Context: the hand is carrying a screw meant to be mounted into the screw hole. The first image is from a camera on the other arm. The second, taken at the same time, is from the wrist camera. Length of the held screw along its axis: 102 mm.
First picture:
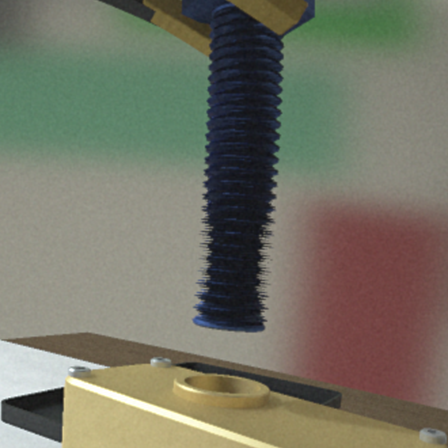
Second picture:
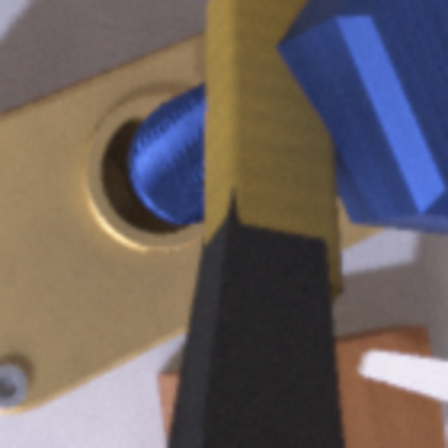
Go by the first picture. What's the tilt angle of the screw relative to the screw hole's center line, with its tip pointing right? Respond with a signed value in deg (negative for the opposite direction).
0
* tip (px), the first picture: [228, 326]
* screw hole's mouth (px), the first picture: [222, 384]
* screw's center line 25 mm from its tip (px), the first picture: [237, 230]
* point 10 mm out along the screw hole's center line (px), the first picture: [226, 346]
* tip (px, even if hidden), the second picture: [188, 160]
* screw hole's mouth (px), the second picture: [161, 171]
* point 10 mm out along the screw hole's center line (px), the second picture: [178, 164]
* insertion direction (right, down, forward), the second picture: [-0.38, 0.27, 0.88]
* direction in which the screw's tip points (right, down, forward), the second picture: [-0.38, 0.27, 0.88]
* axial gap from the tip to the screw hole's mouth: 15 mm
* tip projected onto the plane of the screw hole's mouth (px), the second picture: [161, 170]
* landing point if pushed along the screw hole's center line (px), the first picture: [222, 384]
